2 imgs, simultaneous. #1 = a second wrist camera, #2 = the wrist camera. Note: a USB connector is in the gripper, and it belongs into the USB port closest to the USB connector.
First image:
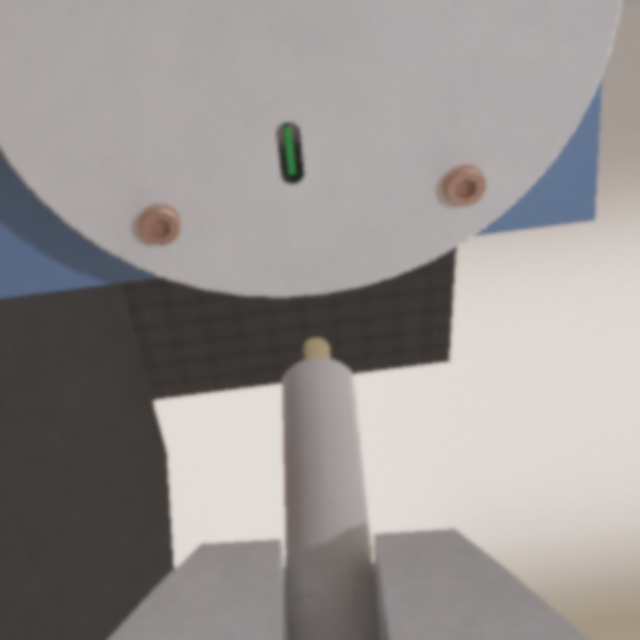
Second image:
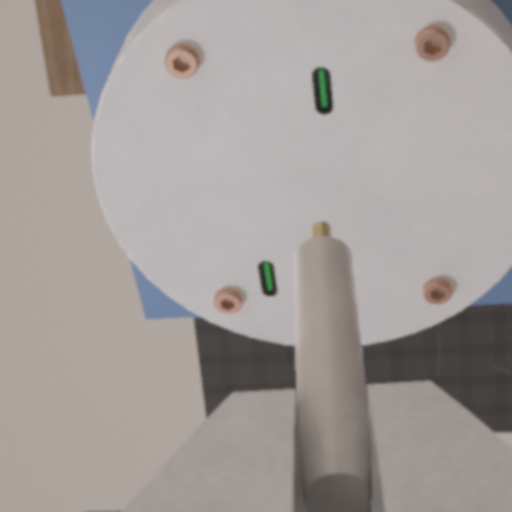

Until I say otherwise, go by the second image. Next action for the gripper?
Swing the USB connector's back end 4 degrees to the left, pivoting on its leading end. Roll it 2 degrees anticlockwise, as seen from its back end. Shift the USB connector 1.0 mm to the left and 2.2 mm away from the viewer. Then slide it straight in.
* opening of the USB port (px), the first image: (290, 153)
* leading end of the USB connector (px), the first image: (317, 370)
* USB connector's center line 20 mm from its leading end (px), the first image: (326, 512)
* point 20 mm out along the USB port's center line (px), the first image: (305, 231)
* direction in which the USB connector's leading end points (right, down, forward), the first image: [-0.02, -0.58, 0.81]
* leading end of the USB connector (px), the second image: (322, 246)
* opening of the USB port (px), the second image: (322, 91)
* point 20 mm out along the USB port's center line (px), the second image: (319, 157)
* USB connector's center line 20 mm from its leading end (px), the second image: (329, 356)
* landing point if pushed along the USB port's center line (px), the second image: (329, 79)
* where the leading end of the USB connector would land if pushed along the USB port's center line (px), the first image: (282, 169)

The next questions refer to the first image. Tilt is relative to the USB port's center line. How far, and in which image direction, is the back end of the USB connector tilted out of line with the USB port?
4° to the left

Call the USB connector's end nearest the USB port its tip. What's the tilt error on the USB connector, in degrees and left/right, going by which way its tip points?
4° right
